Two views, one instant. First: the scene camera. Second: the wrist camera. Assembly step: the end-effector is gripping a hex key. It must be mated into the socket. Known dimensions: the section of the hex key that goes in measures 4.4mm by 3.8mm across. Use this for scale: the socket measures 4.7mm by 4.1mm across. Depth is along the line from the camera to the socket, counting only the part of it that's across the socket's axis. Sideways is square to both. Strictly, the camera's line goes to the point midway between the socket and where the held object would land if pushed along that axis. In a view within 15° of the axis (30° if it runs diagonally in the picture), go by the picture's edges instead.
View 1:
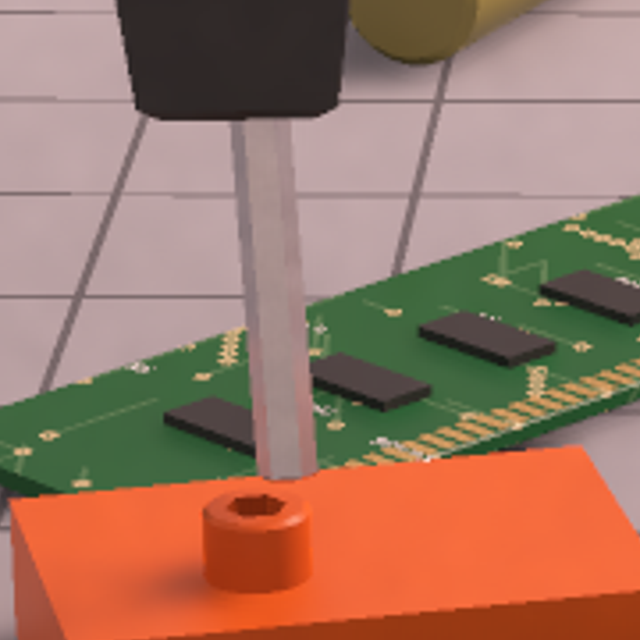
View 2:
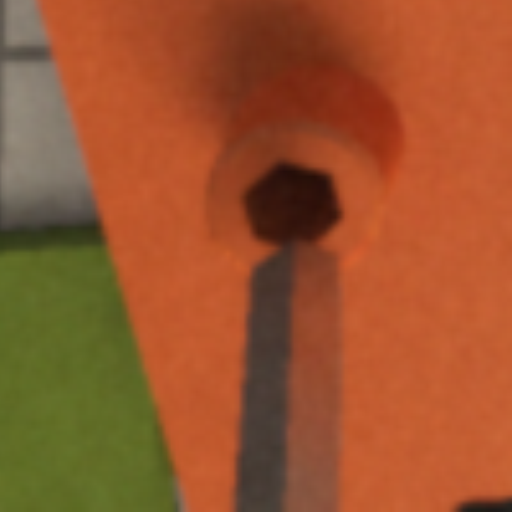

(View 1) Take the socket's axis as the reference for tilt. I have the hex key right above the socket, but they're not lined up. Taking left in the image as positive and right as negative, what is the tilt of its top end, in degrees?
3°
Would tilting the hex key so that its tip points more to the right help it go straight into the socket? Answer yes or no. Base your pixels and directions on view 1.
no
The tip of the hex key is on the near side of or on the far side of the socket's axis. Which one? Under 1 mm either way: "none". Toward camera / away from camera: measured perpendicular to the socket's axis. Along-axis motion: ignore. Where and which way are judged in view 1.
none
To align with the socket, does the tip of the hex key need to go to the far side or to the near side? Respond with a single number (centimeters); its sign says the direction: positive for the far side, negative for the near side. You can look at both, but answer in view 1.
-0.04
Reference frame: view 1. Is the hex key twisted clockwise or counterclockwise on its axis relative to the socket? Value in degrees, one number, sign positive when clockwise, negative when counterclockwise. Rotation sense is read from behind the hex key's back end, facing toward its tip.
12
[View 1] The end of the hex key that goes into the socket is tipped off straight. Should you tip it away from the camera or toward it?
away
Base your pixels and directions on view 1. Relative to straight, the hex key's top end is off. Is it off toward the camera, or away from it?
away
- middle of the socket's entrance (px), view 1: (256, 506)
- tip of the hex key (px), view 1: (288, 477)
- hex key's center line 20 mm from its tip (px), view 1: (266, 205)
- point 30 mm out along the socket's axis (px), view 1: (242, 114)
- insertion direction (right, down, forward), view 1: [0.03, 0.92, 0.38]
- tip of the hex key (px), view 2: (296, 281)
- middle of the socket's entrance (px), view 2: (292, 206)
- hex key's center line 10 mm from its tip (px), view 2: (291, 412)
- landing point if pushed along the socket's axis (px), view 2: (306, 254)
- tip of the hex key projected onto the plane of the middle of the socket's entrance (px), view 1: (288, 502)
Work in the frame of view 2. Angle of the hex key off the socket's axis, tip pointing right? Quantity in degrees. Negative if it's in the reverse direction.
-9
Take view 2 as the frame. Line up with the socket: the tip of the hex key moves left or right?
left
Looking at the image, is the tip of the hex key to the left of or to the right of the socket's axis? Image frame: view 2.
right
